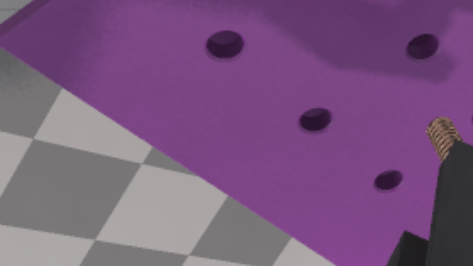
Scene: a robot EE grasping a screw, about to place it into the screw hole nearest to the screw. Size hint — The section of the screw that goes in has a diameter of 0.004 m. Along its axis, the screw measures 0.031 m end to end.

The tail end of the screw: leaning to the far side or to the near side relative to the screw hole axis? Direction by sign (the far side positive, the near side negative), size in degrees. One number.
-6
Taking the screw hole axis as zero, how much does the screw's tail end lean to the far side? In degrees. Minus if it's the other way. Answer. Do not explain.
-6
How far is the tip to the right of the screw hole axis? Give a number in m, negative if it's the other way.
-0.002
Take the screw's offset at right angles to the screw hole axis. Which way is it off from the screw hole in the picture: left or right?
Left
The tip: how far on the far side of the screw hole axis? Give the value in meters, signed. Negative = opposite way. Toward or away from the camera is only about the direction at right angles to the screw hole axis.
+0.003
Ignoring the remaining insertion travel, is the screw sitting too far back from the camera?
Yes.
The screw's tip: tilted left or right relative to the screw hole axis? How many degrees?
Left, 5°
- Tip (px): (439, 127)
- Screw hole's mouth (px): (423, 48)
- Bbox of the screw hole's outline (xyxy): [408, 35, 439, 60]
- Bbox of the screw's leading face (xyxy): [426, 116, 452, 138]
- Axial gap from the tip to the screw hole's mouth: 0.013 m
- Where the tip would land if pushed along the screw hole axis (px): (416, 67)
